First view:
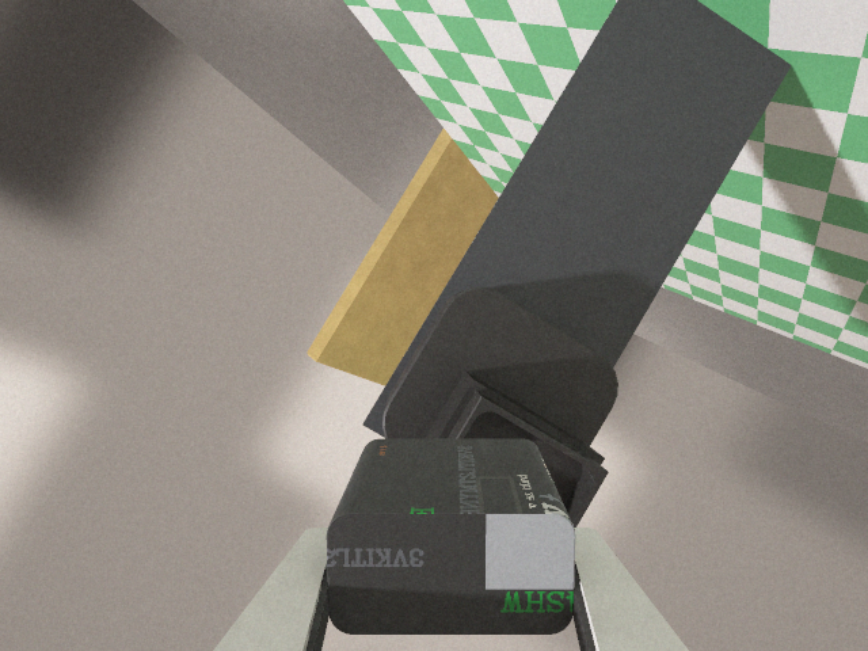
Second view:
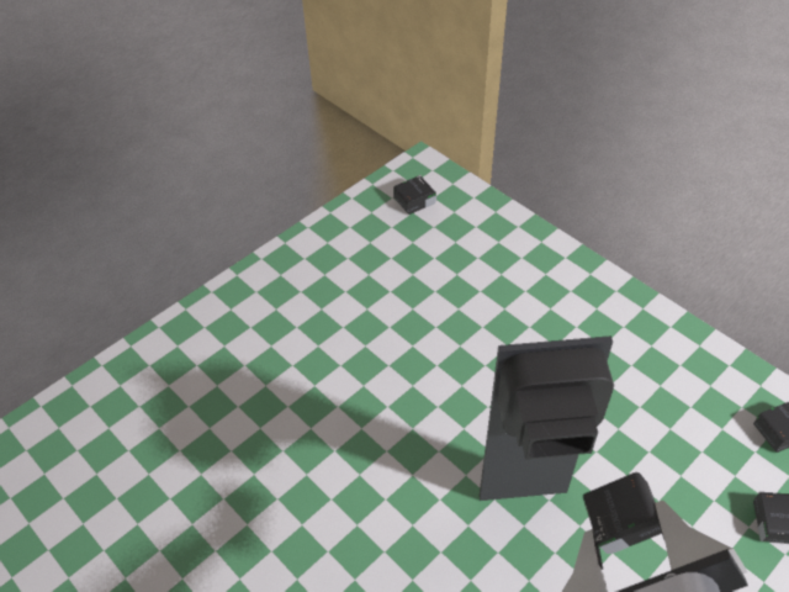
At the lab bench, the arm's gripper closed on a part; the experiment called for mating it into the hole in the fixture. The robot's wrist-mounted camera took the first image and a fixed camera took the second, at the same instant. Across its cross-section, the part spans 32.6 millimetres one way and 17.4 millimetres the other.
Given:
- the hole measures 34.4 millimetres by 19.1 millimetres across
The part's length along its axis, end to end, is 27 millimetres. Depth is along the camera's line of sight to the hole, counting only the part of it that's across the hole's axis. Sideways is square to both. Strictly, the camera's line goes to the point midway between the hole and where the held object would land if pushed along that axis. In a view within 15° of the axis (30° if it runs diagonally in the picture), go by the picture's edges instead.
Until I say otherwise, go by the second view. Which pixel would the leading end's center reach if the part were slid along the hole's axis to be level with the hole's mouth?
(601, 440)

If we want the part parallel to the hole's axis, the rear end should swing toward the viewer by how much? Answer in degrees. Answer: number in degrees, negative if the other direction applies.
-7.1

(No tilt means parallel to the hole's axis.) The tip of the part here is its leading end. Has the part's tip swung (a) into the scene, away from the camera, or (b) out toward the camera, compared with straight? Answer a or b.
a

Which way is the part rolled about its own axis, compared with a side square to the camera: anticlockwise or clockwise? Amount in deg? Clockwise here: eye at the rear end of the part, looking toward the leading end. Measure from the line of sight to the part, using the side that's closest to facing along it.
Anticlockwise, 12.5°

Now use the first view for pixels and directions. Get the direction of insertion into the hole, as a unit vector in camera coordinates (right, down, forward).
[-0.08, -0.02, 1.00]

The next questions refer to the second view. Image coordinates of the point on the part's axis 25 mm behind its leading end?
(629, 532)

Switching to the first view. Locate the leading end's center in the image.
(451, 483)

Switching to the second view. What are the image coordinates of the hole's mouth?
(561, 446)

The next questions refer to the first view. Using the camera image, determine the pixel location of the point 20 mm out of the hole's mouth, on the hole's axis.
(544, 504)

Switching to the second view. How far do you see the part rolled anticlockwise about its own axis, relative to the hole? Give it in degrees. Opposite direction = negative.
+31.3

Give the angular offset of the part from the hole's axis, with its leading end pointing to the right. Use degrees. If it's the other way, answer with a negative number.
-2.7

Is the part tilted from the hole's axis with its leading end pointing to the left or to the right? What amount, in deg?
Left, 2.7°

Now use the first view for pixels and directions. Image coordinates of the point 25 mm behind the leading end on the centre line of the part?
(451, 564)

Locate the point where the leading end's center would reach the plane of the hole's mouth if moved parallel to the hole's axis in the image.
(441, 442)

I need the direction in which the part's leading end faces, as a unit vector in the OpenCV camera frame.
[0.00, -0.12, 0.99]

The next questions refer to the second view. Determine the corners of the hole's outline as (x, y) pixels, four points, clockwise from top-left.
(532, 440), (595, 435), (589, 452), (528, 458)

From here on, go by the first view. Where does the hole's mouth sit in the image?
(522, 474)

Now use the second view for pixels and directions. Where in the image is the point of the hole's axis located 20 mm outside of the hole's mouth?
(569, 480)

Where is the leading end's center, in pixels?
(615, 490)

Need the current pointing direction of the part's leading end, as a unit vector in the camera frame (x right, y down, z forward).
[-0.10, -0.67, 0.73]

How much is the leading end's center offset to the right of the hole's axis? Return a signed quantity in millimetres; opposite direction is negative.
+21

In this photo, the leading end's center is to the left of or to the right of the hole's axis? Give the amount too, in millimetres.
Right, 21 mm

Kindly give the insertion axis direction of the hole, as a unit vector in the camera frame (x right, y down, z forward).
[-0.09, -0.76, 0.64]

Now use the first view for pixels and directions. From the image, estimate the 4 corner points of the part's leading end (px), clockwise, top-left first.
(361, 438), (540, 438), (538, 528), (363, 528)

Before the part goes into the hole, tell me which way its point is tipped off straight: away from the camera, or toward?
Toward
